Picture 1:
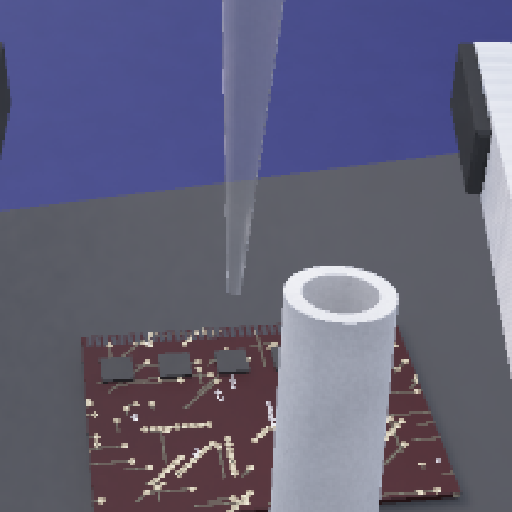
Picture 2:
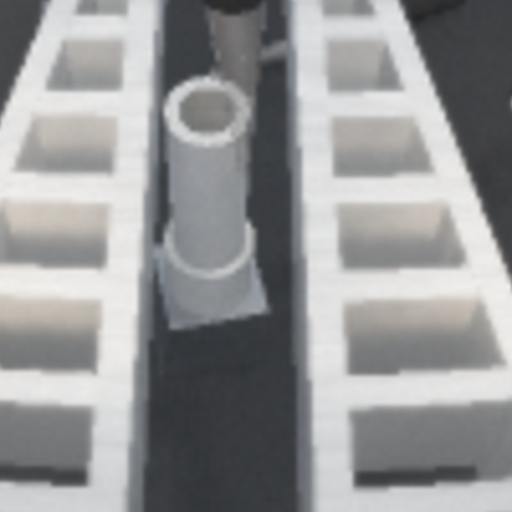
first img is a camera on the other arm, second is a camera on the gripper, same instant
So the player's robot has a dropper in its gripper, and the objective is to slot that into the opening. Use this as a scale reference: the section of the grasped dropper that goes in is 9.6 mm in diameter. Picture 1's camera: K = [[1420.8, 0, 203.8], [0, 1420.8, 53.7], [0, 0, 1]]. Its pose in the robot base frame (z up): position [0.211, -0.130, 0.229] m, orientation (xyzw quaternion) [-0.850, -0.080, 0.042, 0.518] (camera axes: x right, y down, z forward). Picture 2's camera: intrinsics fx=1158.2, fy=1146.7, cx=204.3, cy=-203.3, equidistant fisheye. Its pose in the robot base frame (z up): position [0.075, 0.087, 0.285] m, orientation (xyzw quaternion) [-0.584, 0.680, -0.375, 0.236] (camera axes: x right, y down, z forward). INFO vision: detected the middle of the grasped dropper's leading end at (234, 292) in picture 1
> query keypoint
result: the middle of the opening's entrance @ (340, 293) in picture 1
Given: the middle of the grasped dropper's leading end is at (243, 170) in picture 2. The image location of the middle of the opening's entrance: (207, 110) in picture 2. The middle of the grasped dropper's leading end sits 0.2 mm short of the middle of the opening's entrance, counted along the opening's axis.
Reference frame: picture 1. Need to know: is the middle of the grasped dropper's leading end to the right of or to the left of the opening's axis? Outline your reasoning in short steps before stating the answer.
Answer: Tip at (234, 292), opening at (340, 293)
Gap along the axis ≈ 0.2 mm
Pushed straight in, it lands at (233, 293)
Its miss has a component of 106.5 px to the left
Scale that way ≈ 6.94 px/mm
Offset = 106.5 / 6.94 = 15.3 mm
So: left
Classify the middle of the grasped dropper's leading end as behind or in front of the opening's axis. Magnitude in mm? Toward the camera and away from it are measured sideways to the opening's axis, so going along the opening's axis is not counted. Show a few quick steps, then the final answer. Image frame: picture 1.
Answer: Picture 1: tip at (234, 292), opening at (340, 293)
Picture 2: tip at (243, 170), opening at (207, 110)
Let g be the gap along the axis, d the offset away from picture 1's camera, and s the offset to the right in picture 1
s ≈ -15.4 mm
In picture 1 it looks -1.3 mm out along the axis: 0.87 g + 0.49 d + 0.02 s = -1.3
In picture 2 it looks 6.6 mm across the axis (right is positive): -0.96 d - 0.29 s = 6.6
Solving: g = 0.1 mm, d = -2.2 mm
So: 2.2 mm in front
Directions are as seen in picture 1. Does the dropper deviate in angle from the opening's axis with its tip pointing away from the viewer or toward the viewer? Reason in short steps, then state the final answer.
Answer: Tip at (234, 292)
30 mm back along its center line: (246, 96)
If it were straight, that would be at (243, 98)
The difference has a component of 3.4 px away from the viewer
At about 2.71 px/mm, that's 3.4 / 2.71 = 1.3 mm
Its back end leans asin(1.3 / 30) = 2° that way, so its tip points toward the viewer
So: toward
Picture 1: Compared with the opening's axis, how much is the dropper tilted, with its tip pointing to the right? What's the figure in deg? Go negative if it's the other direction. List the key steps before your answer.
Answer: Tip at (234, 292)
30 mm back along its center line: (246, 96)
If it were straight, that would be at (243, 98)
The difference has a component of 2.8 px to the right
At about 7.28 px/mm, that's 2.8 / 7.28 = 0.4 mm
Its back end leans asin(0.4 / 30) = 1° that way, so its tip points to the left
So: -1
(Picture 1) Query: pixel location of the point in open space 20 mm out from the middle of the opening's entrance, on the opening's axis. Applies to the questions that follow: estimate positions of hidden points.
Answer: (350, 167)
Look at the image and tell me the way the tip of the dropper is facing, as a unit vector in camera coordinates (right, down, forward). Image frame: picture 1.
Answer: [-0.05, 0.95, 0.30]
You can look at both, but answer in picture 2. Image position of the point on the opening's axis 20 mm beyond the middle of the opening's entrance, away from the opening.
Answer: (206, 48)
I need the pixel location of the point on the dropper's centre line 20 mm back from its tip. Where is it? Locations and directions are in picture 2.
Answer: (240, 109)
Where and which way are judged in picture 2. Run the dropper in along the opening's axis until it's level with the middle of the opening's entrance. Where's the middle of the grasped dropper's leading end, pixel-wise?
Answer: (243, 170)
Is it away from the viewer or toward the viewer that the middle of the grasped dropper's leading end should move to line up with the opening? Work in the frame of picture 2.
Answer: away
